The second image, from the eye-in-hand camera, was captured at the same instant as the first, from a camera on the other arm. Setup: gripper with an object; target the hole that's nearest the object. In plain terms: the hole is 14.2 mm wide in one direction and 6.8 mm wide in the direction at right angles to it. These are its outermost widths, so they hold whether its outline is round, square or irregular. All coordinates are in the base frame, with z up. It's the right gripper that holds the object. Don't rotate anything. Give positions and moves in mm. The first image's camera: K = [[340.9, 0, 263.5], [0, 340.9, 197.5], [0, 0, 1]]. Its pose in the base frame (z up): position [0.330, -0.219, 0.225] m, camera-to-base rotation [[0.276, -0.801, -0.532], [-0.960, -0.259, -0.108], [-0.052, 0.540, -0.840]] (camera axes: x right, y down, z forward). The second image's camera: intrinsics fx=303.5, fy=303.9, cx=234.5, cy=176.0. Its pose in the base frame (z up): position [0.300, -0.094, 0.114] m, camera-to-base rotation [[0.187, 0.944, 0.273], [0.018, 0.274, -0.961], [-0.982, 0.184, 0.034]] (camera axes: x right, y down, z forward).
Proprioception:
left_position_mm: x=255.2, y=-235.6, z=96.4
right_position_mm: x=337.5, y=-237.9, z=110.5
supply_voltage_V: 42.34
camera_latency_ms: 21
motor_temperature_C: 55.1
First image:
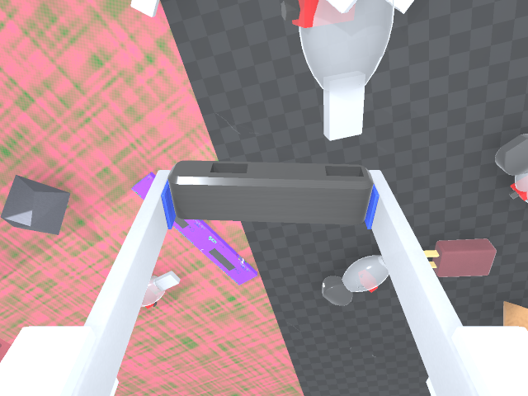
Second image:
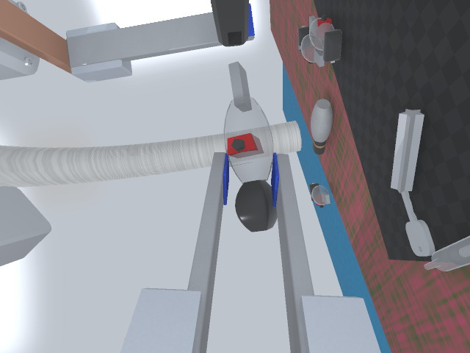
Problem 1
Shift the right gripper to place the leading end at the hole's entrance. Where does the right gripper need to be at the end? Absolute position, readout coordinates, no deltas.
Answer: x=323.3, y=-244.7, z=108.9
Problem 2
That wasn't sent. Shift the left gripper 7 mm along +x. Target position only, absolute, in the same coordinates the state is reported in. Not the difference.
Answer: x=262.2, y=-235.6, z=96.4
